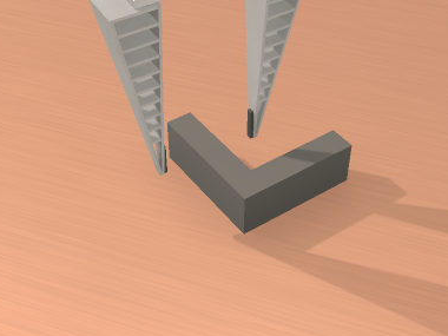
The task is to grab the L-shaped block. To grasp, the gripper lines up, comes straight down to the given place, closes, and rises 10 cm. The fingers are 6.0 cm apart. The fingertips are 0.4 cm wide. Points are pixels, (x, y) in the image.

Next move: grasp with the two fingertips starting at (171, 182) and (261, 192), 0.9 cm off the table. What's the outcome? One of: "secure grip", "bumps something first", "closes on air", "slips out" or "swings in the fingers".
bumps something first
